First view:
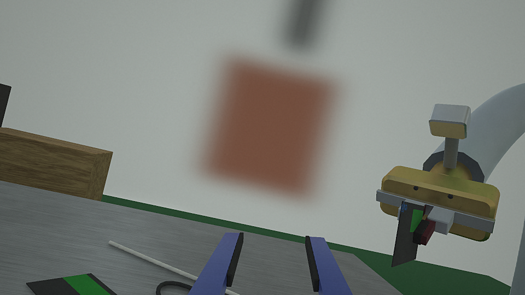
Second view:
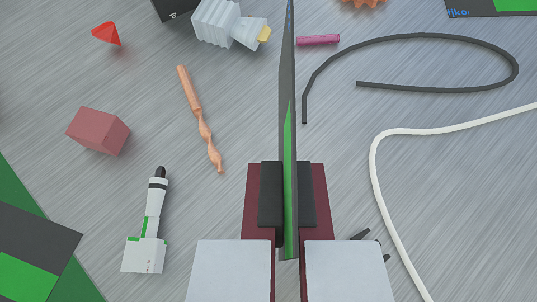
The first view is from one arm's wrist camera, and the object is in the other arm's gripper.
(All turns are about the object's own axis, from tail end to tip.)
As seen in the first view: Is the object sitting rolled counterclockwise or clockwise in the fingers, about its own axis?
counterclockwise
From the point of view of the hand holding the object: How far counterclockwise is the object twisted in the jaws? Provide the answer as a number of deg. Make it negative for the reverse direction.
-4.4
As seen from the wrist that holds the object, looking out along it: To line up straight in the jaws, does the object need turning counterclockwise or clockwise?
counterclockwise
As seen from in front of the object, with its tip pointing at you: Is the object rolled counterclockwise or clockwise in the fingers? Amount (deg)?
counterclockwise, 4.4°
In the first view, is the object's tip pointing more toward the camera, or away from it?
toward
